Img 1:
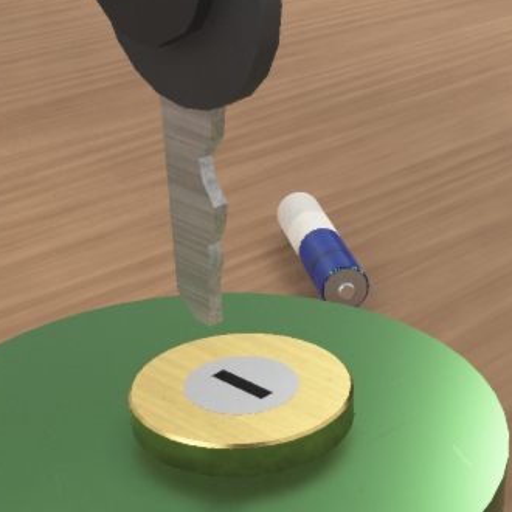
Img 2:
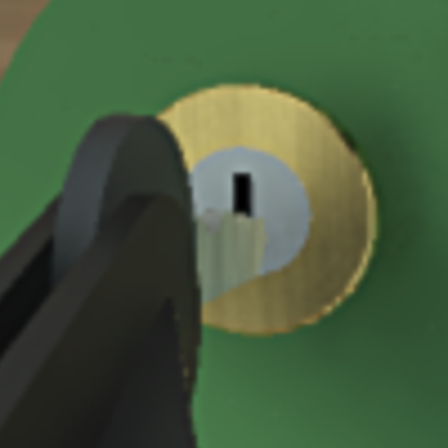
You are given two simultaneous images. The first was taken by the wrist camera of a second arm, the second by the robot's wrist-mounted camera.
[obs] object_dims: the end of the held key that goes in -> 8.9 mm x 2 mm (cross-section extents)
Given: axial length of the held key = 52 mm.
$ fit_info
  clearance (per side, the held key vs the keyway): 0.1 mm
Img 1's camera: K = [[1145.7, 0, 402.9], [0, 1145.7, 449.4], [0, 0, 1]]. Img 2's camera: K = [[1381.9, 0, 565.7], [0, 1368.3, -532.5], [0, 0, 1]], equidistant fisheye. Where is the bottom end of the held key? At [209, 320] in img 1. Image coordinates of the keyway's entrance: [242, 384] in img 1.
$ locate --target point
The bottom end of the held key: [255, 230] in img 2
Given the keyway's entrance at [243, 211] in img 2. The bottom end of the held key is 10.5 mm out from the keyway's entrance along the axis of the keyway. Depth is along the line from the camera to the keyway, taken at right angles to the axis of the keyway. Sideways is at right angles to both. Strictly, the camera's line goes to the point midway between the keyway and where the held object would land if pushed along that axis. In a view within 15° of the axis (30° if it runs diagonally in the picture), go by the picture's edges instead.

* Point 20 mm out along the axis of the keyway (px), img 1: [232, 239]
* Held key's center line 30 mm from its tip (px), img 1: [191, 71]
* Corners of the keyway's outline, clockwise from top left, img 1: [211, 376], [223, 369], [273, 392], [261, 399]
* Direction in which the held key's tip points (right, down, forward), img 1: [-0.03, 0.82, 0.57]
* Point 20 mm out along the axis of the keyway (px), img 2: [191, 231]
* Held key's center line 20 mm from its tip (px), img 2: [202, 250]
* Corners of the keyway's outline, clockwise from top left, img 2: [232, 171], [251, 172], [255, 251], [235, 251]
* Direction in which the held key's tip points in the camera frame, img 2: [0.02, 0.44, 0.90]
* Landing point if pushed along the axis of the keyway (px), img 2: [279, 219]
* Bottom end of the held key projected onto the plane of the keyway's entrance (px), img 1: [215, 394]
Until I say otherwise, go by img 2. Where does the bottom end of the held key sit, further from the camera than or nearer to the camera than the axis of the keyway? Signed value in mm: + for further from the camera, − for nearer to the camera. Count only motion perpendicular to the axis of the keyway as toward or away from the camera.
-3.3
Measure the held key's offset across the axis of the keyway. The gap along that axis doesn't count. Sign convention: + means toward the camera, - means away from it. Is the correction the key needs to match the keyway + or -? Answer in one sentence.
The correction is -.
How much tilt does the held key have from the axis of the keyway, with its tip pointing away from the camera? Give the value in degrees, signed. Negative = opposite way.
1
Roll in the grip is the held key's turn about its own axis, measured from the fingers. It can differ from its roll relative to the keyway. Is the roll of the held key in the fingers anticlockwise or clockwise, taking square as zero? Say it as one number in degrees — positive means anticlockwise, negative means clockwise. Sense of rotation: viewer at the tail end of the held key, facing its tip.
0
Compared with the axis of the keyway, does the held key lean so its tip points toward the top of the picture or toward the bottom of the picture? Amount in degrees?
Down, 1°
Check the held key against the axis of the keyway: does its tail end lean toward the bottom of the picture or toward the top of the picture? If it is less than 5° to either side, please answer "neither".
neither
